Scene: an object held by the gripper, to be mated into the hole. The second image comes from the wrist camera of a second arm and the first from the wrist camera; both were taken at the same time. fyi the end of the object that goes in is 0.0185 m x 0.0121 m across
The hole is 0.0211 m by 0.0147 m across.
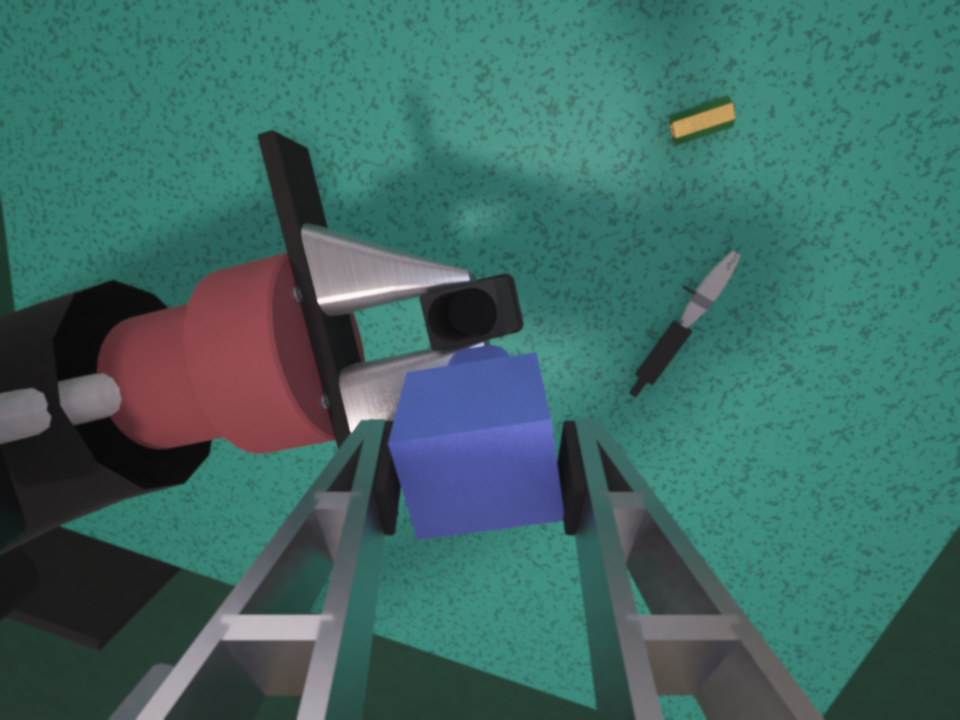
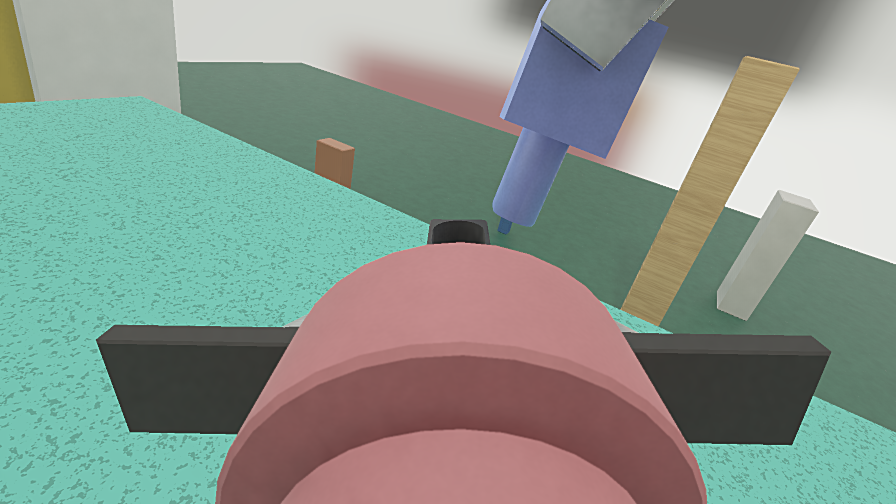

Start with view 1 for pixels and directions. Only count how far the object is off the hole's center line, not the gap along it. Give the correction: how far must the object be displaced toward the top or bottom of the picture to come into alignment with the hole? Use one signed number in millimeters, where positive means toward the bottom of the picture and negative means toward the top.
-14 mm
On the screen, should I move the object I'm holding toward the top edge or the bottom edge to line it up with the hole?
top
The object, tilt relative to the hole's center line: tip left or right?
Left
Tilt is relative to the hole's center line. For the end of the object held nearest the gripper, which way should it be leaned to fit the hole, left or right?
left
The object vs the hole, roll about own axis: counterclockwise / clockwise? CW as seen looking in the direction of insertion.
Clockwise
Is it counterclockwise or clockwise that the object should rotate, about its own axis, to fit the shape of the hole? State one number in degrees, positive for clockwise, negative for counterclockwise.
-4.9
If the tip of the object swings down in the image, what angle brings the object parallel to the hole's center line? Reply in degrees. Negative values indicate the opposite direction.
+17.5
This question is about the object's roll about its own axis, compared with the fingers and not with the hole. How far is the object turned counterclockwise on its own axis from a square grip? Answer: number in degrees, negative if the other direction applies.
+9.9
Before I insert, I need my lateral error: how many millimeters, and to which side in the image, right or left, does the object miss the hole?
6 mm, right
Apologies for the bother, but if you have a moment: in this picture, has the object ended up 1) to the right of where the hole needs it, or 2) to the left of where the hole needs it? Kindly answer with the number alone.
1
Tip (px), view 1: (480,364)
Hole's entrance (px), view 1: (462,315)
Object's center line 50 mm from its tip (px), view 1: (480,476)
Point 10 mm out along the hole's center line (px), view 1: (453,317)
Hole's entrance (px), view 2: (458,235)
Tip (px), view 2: (512,214)
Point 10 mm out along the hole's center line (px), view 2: (459,201)
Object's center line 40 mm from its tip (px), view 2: (573,69)
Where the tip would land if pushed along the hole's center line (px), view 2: (510,231)
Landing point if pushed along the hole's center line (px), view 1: (483,362)
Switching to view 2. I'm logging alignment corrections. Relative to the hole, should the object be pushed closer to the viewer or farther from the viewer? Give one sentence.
It should be pushed closer to the viewer.
